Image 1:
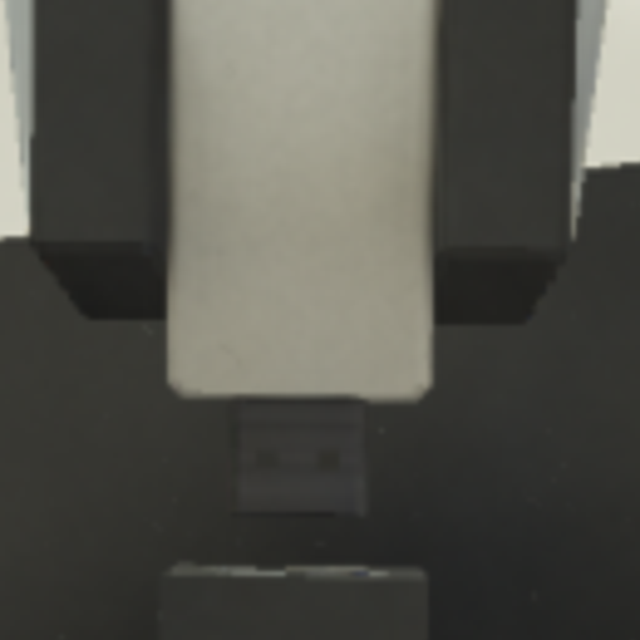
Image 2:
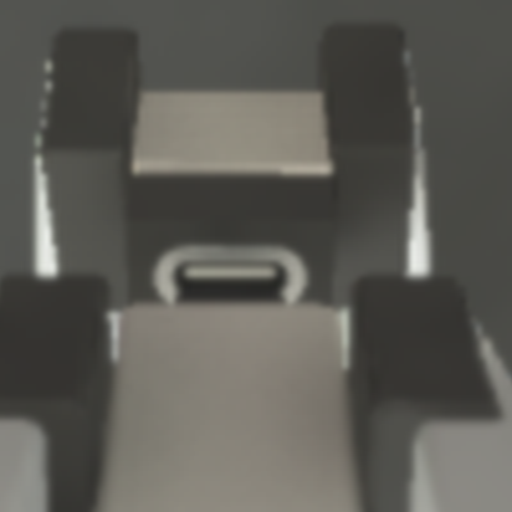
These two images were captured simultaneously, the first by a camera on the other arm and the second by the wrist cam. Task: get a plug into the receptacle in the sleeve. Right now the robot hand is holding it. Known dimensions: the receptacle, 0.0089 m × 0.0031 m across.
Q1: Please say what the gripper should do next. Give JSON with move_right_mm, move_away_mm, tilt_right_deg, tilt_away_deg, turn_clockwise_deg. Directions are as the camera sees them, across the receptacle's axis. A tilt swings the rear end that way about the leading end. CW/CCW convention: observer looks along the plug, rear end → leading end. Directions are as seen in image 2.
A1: {"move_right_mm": 0.0, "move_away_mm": 0.0, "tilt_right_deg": 0, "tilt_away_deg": 0, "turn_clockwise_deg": 0}
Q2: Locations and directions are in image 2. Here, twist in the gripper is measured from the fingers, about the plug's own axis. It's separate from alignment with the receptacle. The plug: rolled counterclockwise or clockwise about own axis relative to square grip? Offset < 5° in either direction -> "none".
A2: none
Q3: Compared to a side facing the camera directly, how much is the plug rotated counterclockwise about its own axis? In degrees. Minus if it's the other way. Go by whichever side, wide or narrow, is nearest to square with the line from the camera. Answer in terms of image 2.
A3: 0
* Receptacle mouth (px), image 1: (296, 571)
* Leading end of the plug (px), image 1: (297, 516)
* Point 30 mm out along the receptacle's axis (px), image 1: (305, 45)
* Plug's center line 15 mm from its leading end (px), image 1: (301, 257)
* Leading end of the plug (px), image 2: (230, 300)
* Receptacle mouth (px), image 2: (230, 278)
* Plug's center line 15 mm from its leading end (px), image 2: (229, 419)
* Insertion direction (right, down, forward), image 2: [-0.01, -0.54, 0.84]
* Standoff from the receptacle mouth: 3.3 mm
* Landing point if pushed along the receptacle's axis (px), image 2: (230, 278)
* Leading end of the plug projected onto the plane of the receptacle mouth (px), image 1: (296, 571)
